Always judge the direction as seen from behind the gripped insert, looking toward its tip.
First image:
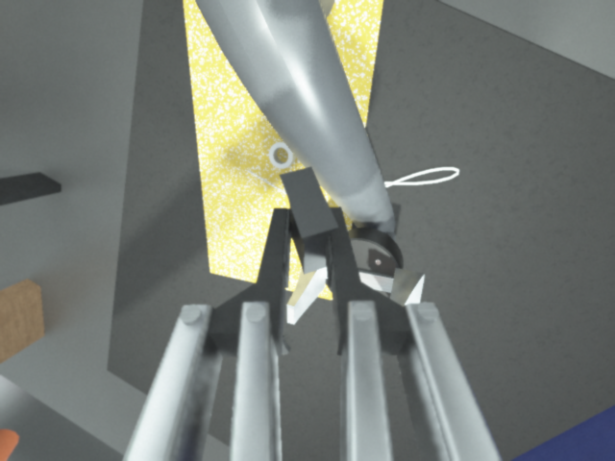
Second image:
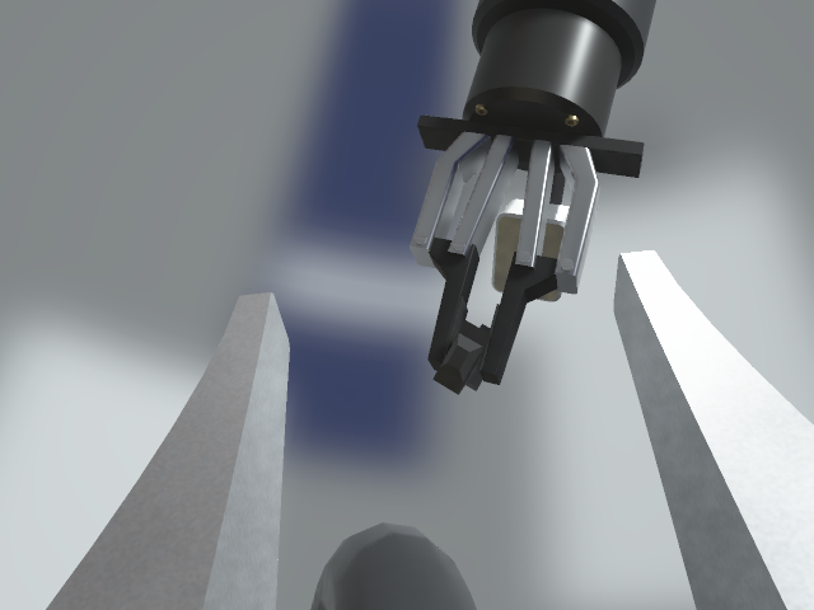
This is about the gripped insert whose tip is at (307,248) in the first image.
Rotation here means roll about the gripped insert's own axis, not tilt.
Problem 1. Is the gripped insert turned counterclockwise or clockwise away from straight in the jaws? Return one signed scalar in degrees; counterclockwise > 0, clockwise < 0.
18
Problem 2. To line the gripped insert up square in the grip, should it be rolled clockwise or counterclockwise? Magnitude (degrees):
18° clockwise
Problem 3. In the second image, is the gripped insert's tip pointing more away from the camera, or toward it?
Toward
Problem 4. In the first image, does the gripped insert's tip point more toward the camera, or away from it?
Away
